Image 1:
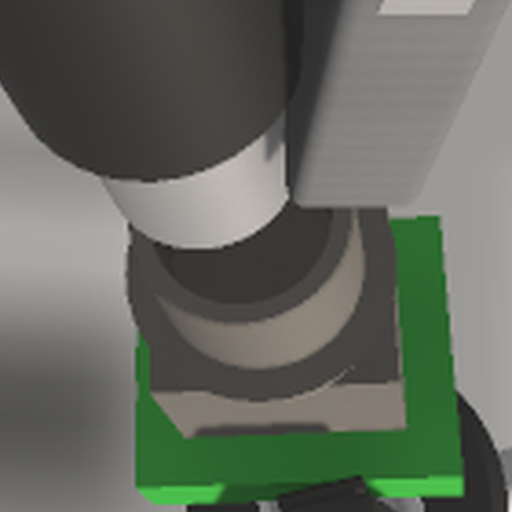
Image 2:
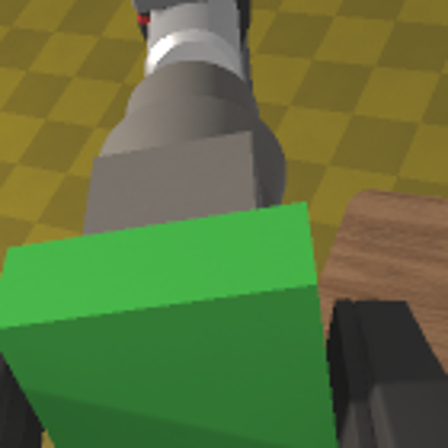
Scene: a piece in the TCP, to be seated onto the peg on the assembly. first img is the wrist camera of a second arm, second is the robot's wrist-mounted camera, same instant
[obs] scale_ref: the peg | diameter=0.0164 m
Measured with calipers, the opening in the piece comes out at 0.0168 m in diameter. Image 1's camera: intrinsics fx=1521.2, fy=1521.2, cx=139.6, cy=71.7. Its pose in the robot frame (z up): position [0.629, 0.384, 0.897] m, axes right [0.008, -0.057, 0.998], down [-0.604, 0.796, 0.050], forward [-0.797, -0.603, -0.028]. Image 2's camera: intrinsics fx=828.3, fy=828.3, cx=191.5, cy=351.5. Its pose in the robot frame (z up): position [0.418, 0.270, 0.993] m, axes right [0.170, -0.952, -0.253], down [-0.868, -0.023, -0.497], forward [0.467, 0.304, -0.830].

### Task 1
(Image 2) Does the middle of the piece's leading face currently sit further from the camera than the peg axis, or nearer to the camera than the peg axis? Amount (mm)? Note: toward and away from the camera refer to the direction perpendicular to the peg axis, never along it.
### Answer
1.2 mm nearer
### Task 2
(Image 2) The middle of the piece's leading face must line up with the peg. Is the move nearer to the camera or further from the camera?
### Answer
Further
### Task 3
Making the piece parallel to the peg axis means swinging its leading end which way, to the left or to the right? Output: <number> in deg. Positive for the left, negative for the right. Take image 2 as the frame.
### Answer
0
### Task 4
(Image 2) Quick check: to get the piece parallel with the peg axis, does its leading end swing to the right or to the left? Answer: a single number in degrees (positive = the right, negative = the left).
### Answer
0
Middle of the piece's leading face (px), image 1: (239, 214)
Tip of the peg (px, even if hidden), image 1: (204, 159)
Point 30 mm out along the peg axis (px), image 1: (248, 269)
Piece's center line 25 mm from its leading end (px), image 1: (270, 294)
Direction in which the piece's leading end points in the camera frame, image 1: [-0.19, -0.42, -0.89]
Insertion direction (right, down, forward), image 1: [-0.19, -0.42, -0.89]
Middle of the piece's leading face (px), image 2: (192, 121)
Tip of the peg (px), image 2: (193, 79)
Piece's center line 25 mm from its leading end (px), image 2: (191, 224)
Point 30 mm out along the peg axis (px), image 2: (192, 189)
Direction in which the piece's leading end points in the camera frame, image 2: [0.01, -0.75, 0.66]
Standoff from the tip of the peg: 14.3 mm
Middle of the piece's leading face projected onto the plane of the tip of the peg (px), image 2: (193, 73)
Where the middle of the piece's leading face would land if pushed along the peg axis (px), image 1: (217, 157)
